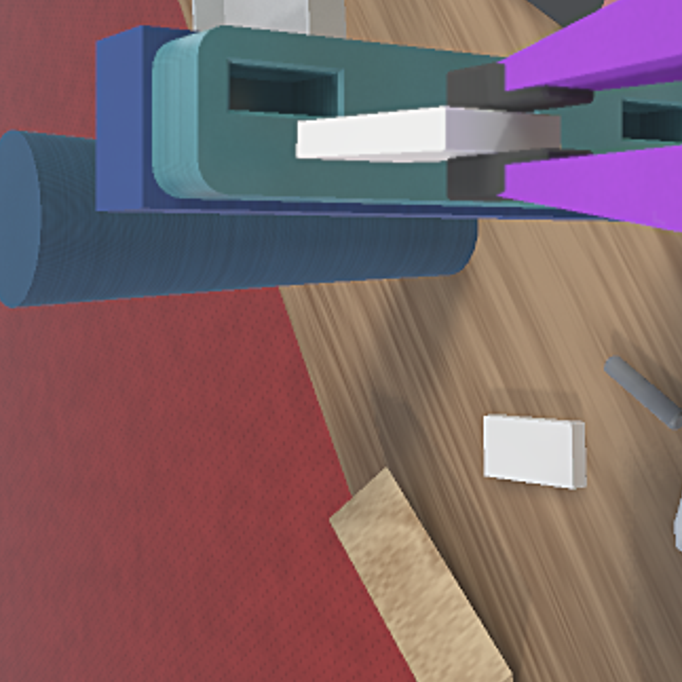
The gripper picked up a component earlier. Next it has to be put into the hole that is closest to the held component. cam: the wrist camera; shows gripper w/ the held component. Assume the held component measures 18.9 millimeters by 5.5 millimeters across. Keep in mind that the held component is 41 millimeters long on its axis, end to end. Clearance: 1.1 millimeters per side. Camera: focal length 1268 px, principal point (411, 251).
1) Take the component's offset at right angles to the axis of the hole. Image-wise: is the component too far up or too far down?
Too far down
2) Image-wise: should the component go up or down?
Up
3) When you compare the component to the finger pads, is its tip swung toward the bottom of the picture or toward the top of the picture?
Up
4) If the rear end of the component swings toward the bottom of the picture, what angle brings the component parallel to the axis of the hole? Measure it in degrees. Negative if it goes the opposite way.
-2
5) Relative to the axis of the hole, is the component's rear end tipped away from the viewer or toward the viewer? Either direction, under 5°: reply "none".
none
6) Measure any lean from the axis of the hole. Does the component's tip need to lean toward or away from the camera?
It needs to lean toward the camera.
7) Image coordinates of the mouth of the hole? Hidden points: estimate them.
(287, 90)
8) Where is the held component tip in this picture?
(350, 142)
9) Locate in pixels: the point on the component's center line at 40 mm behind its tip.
(499, 132)
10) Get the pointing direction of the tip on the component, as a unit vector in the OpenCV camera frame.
[-0.53, -0.04, 0.85]
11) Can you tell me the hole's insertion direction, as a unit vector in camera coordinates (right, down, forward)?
[-0.58, 0.00, 0.81]
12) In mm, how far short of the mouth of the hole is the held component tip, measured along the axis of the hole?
18 mm
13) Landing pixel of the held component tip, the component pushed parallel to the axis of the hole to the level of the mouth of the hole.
(293, 149)
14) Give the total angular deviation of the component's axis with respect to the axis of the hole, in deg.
4°
